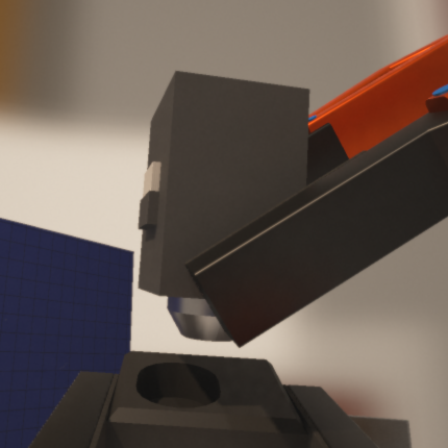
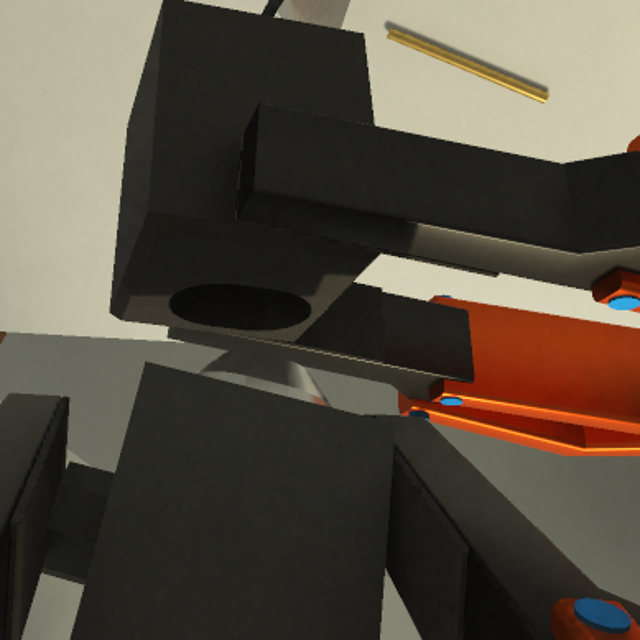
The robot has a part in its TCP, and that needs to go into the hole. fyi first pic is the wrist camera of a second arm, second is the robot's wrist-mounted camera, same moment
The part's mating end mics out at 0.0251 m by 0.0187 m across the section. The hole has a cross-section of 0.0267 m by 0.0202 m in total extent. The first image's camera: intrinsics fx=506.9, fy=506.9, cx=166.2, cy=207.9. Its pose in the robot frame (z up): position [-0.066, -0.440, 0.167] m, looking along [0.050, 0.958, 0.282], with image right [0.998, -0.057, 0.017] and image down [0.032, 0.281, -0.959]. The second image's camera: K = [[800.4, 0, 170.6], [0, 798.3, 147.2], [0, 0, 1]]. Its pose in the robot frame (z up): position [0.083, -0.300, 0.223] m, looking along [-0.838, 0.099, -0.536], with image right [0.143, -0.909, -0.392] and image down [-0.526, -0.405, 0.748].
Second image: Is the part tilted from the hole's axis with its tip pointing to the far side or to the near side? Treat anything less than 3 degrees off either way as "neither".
far side
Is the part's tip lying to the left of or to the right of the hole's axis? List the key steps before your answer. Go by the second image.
Tip at [265, 368], hole at [239, 308]
Gap along the axis ≈ 12.8 mm
Pushed straight in, it lands at [264, 298]
Its miss has a component of 24.4 px right
Scale that way ≈ 5.51 px/mm
Offset = 24.4 / 5.51 = 4.4 mm
Answer: right
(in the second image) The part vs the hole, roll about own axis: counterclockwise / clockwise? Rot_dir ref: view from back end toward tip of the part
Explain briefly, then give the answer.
Across its tip, its midline runs from [221, 357] to [309, 378]
Matched to the hole, that would run from [223, 354] to [307, 381]
So it's rolled about 10° counterclockwise
Answer: counterclockwise
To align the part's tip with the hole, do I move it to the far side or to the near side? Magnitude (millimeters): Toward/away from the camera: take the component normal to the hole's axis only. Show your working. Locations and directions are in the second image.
The second image: tip at [265, 368], hole at [239, 308]
The first image: tip at [206, 337], hole at [178, 382]
Let g be the gap along the axis, d the offset away from the second image's camera, and s the offset to the right in the second image
s ≈ 4.4 mm
In the second image it looks 9.9 mm out along the axis: 0.92 g + 0.39 d - 0.01 s = 9.9
In the first image it looks 6.0 mm across the axis (right is positive): -0.95 d + 0.32 s = 6.0
Solving: g = 12.9 mm, d = -4.8 mm
Answer: far side, 4.8 mm
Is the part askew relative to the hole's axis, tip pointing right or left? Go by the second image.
right
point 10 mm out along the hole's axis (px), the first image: [180, 342]
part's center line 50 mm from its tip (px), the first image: [218, 132]
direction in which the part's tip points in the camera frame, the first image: [-0.07, 0.99, -0.13]
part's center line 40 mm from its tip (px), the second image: [218, 632]
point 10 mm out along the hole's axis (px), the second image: [239, 361]
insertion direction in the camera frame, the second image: [0.05, -0.83, 0.56]
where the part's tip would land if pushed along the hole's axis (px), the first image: [202, 389]
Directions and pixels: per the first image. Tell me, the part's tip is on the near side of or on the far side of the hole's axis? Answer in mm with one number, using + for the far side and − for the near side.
-2.5
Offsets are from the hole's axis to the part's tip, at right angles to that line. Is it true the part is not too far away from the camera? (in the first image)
Yes
